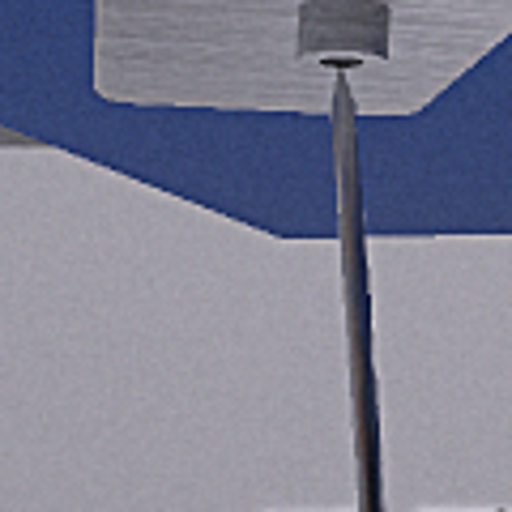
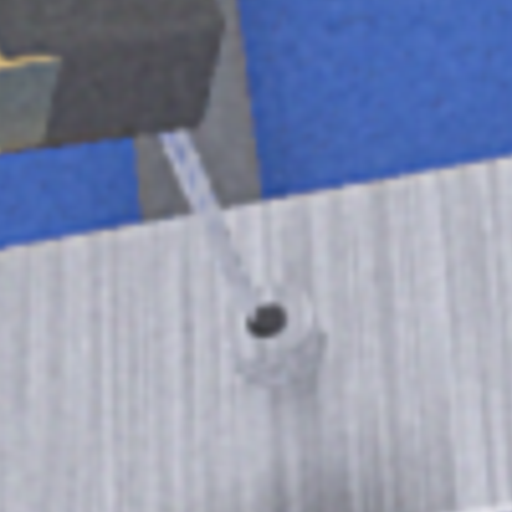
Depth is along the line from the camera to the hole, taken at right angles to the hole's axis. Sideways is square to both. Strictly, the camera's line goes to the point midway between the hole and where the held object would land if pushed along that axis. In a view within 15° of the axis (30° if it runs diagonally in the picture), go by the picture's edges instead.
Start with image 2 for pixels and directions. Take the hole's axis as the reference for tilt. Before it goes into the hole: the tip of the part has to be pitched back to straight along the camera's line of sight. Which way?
Away from the lens
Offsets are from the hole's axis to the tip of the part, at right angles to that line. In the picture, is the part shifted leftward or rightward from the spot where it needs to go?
It's shifted leftward.
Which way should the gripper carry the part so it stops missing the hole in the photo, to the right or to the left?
It should carry it to the right.
